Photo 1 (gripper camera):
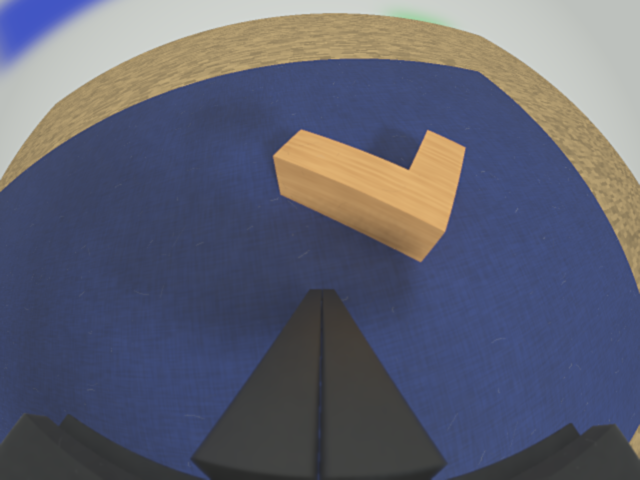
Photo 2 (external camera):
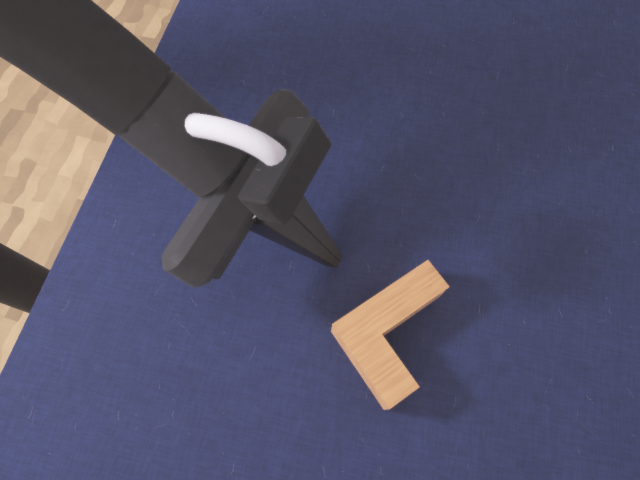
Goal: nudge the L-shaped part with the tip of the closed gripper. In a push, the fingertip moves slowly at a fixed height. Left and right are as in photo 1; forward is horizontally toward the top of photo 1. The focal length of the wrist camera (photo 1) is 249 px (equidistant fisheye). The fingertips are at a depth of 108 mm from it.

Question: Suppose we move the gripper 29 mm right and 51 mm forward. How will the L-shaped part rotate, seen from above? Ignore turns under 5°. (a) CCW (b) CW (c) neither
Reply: c

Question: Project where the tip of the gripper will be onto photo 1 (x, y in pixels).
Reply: (375, 207)

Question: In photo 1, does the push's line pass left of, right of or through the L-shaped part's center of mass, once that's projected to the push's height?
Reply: Through it

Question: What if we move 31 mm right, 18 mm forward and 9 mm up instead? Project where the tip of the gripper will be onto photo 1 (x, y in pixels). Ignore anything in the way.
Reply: (391, 256)

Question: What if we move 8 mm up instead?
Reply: (322, 295)
